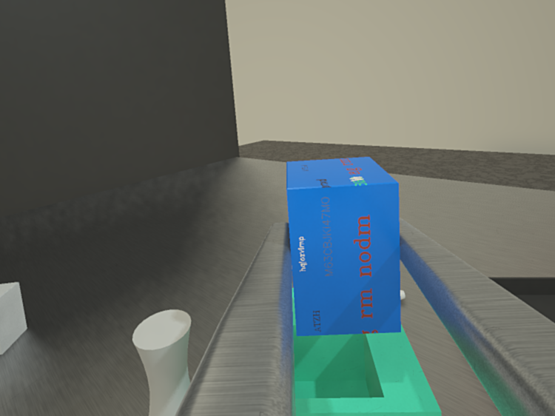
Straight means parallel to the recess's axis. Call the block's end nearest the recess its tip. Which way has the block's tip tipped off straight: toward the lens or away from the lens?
Away from the lens, by 2°.
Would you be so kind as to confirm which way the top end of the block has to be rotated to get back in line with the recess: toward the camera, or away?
Away
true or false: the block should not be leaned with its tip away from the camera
true
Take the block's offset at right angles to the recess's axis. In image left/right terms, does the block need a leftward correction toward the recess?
Yes
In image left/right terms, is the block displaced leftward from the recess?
No
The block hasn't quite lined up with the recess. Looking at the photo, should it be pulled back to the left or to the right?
It should be pulled back to the left.
